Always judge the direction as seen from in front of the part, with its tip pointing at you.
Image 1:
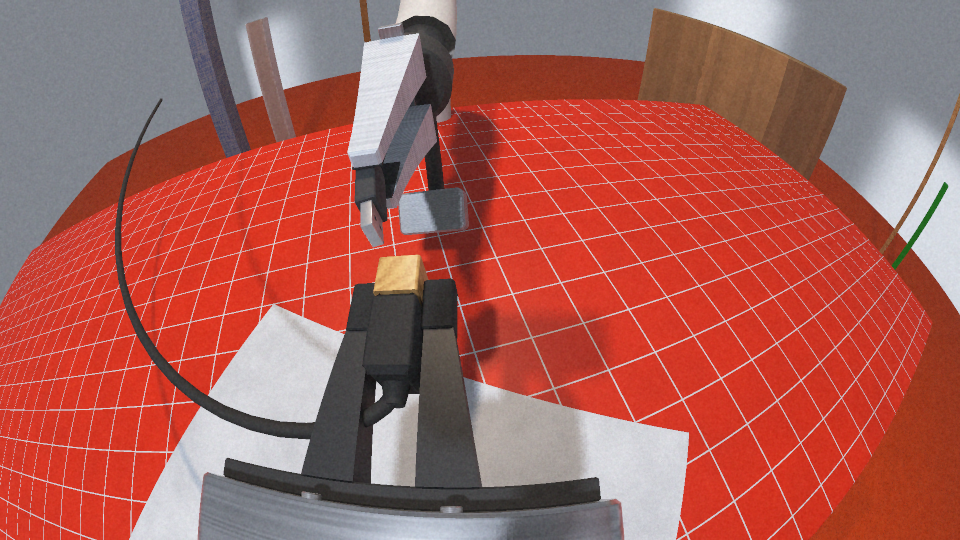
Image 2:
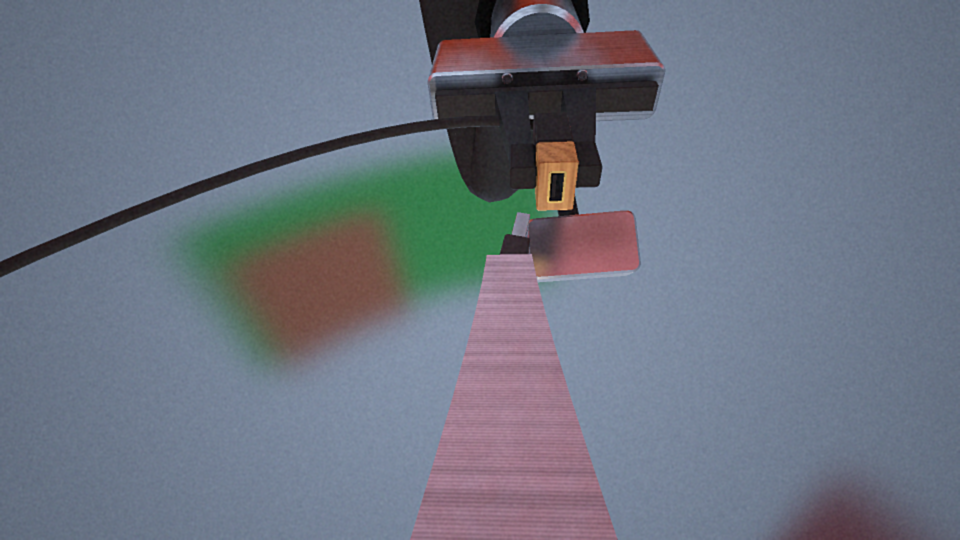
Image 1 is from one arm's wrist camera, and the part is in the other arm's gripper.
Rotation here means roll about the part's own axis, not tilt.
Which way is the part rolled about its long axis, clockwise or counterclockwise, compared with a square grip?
counterclockwise
